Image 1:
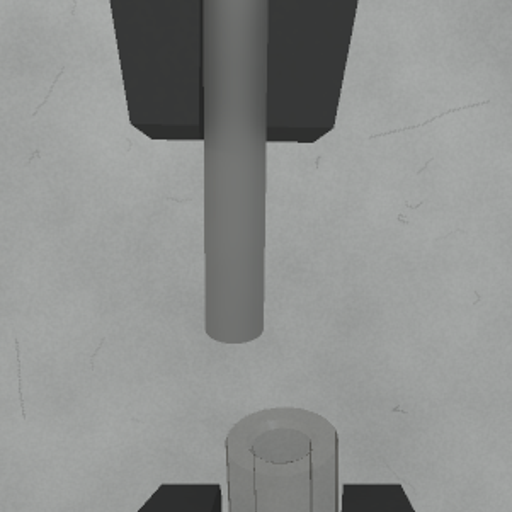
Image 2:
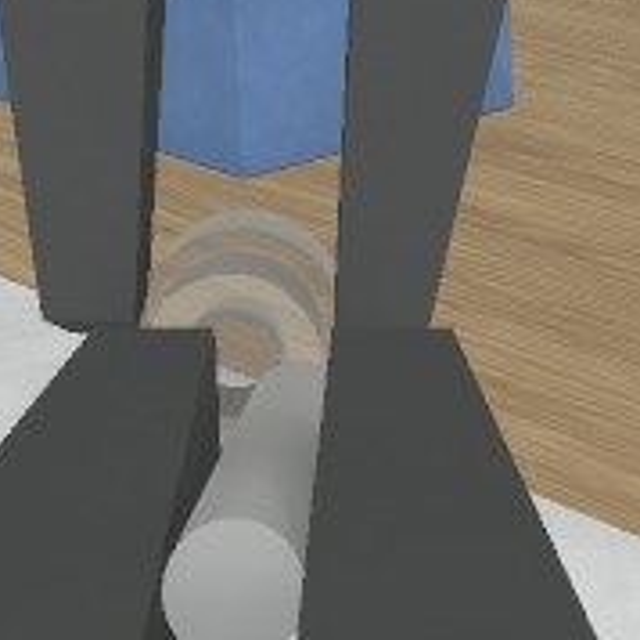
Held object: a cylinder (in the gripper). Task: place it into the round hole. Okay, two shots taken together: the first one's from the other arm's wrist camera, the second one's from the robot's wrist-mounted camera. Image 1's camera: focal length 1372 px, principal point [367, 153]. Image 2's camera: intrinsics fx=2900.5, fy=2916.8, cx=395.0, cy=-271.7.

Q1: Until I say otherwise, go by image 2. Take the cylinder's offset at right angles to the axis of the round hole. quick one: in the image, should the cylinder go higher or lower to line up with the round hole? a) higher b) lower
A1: a
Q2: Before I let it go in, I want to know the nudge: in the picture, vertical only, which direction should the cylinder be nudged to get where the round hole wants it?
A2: Up
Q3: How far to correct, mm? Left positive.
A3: 4 mm
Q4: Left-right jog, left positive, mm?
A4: 4 mm
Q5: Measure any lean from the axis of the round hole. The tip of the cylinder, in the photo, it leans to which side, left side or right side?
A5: right
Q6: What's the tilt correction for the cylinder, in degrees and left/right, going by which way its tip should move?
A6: 2° left
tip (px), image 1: [234, 328]
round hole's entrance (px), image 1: [282, 440]
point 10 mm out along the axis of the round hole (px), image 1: [279, 358]
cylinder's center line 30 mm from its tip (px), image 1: [235, 45]
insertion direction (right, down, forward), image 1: [0.00, 0.91, 0.42]
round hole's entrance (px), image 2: [230, 369]
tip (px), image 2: [299, 412]
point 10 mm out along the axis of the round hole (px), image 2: [224, 391]
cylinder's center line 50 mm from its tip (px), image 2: [235, 589]
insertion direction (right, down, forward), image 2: [-0.02, 0.09, 1.00]
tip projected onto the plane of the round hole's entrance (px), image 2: [301, 381]
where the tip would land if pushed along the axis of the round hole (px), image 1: [239, 436]
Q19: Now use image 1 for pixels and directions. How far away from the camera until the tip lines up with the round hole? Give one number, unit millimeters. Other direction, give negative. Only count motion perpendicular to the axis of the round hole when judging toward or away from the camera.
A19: -1
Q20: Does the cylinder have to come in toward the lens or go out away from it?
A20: in
